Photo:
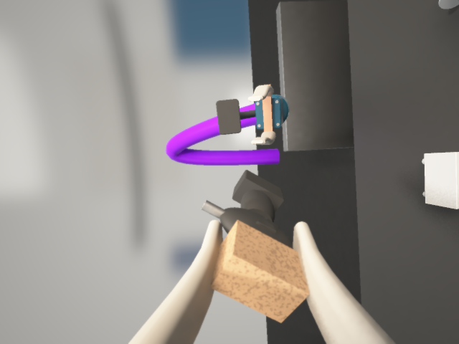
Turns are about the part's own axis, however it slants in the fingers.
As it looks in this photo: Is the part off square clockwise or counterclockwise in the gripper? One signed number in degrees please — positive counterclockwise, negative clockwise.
-31
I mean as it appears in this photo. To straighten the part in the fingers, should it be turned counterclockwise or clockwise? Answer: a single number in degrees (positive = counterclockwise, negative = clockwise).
31
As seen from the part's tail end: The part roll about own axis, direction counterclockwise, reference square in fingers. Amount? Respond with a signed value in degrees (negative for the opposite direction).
-31
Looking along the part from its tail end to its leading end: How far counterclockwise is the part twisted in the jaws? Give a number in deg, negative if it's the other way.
-31
